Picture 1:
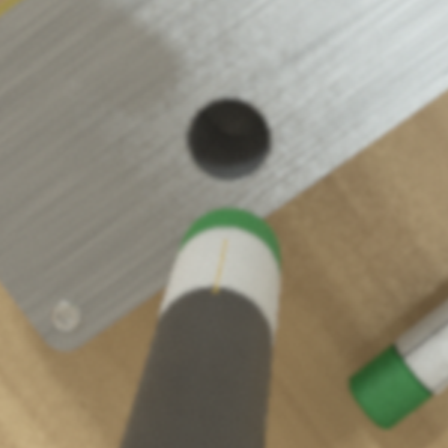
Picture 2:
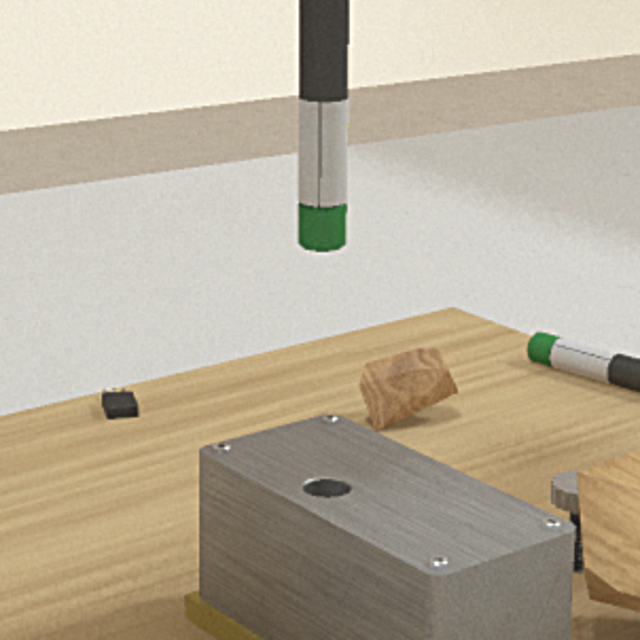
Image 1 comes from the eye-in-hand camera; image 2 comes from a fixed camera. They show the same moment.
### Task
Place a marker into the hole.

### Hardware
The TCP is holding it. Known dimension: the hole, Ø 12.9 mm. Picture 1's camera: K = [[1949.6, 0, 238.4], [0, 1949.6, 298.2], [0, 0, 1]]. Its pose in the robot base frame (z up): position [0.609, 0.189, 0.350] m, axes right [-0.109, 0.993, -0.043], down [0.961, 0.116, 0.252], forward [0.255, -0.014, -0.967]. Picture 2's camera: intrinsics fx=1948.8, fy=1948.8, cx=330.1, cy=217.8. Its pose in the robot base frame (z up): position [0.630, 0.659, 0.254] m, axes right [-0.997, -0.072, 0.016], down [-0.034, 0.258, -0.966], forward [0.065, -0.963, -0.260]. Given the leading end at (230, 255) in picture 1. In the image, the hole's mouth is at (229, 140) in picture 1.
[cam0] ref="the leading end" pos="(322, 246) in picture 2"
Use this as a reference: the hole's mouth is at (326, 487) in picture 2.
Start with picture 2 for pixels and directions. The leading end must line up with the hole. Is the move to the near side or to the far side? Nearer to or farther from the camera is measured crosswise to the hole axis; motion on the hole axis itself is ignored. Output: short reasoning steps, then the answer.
Leading end at (322, 246), hole at (326, 487)
Gap along the axis ≈ 67.2 mm
Pushed straight in, it lands at (318, 492)
Its miss has a component of 5.2 px to the near side
Scale that way ≈ 1.5 px/mm
Offset = 5.2 / 1.5 = 3.5 mm
Answer: Far side
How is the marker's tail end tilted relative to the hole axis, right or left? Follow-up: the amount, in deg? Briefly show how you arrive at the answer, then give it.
Leading end at (322, 246)
50 mm back along its center line: (323, 51)
If it were straight, that would be at (325, 51)
The difference has a component of 1.2 px left
At about 4.05 px/mm, that's 1.2 / 4.05 = 0.3 mm
Its tail end leans asin(0.3 / 50) = 0° that way
Answer: 0 deg
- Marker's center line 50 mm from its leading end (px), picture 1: (207, 377)
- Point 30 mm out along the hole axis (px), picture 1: (218, 177)
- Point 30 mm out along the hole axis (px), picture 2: (328, 380)
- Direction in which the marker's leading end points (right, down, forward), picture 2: [-0.01, 0.97, 0.26]
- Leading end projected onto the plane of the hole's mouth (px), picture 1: (251, 155)
